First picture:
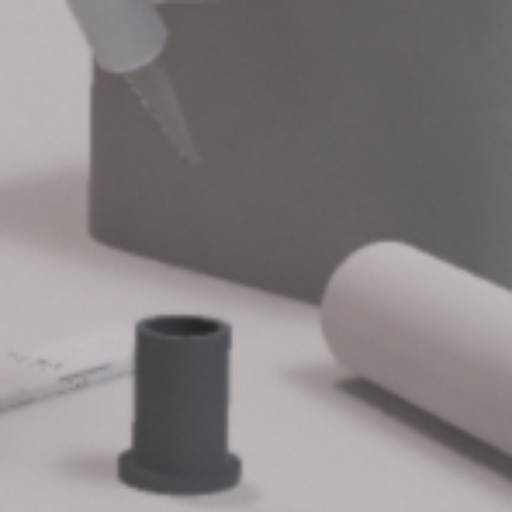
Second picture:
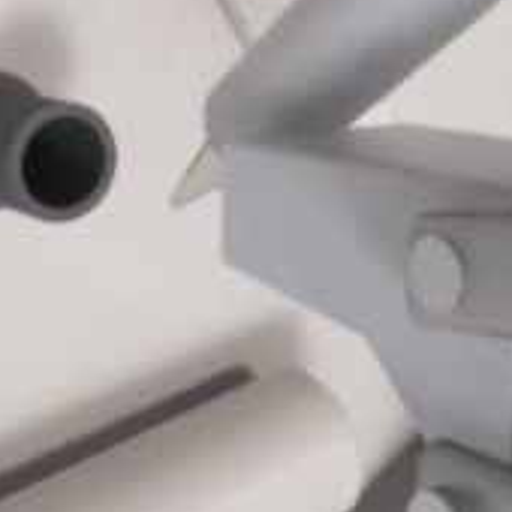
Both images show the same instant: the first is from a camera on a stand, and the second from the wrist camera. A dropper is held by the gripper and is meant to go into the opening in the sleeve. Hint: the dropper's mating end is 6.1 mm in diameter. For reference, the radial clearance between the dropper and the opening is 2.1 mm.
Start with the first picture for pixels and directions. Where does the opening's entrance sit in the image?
[183, 326]
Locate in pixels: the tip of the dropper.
[194, 164]
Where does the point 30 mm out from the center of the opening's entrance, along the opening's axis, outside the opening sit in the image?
[188, 114]
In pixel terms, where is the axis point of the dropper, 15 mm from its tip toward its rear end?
[147, 75]
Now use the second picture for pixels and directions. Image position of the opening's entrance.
[63, 162]
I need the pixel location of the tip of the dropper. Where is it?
[174, 203]
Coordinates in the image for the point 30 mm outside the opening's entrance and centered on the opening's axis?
[217, 205]
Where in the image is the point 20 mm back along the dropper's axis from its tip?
[260, 123]
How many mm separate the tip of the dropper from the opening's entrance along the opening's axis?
23 mm
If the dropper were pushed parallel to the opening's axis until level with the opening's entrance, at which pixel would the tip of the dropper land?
[61, 170]
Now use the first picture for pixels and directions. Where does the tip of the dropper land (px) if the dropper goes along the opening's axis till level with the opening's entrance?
[189, 326]
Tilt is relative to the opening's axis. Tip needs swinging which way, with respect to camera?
Toward the camera.
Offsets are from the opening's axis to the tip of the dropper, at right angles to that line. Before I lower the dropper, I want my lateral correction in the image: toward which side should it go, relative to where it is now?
The left.
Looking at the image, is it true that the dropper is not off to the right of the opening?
No
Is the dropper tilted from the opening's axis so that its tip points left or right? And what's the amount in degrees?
26° right
